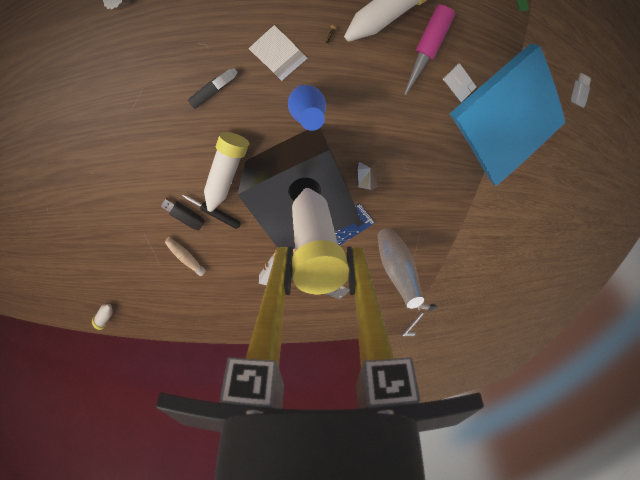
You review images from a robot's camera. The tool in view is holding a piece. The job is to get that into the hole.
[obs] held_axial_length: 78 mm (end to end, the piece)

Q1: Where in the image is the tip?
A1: (307, 191)

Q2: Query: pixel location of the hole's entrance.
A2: (304, 192)

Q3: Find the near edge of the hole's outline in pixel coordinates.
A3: (302, 178)

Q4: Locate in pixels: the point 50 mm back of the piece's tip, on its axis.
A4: (315, 238)

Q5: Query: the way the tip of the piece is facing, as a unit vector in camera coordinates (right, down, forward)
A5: [-0.12, -0.65, 0.75]

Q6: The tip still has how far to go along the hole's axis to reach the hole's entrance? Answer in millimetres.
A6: 14.4 mm

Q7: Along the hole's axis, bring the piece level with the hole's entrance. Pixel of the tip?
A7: (305, 181)

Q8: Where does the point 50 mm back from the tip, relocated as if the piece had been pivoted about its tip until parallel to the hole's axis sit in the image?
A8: (315, 238)

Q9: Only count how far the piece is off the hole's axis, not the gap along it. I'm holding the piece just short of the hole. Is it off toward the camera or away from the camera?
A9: It's off toward the camera.
